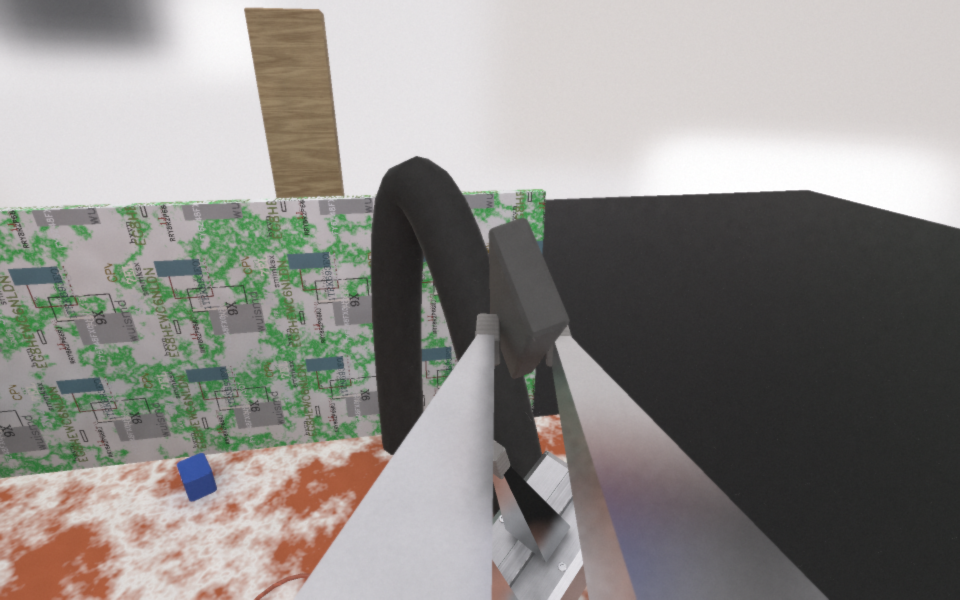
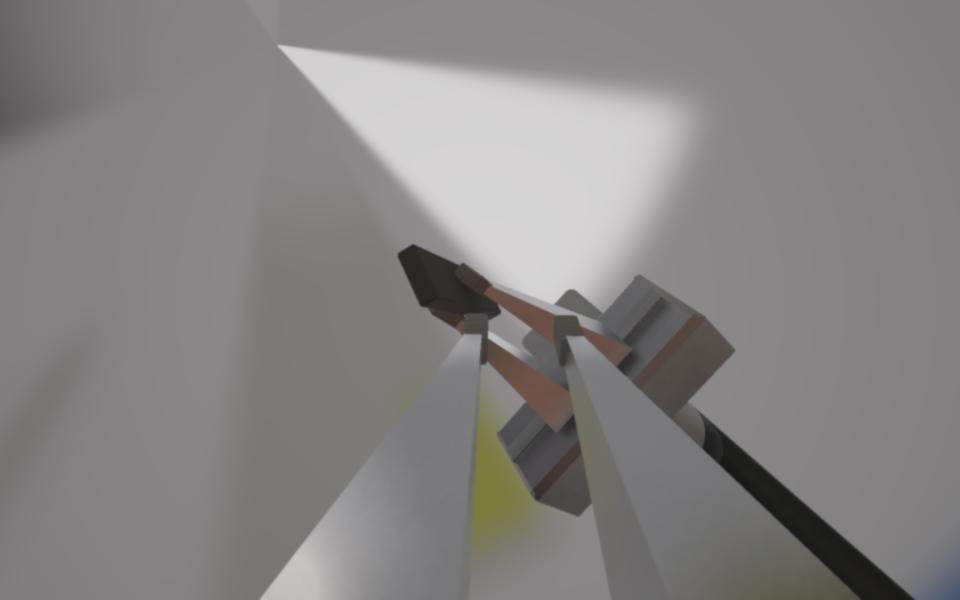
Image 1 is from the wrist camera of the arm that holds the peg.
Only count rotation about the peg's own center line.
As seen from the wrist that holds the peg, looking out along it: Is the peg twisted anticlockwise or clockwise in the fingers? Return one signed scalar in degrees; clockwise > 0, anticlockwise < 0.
-21

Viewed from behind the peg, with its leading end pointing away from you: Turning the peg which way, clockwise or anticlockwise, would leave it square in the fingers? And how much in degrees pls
Clockwise, 21°
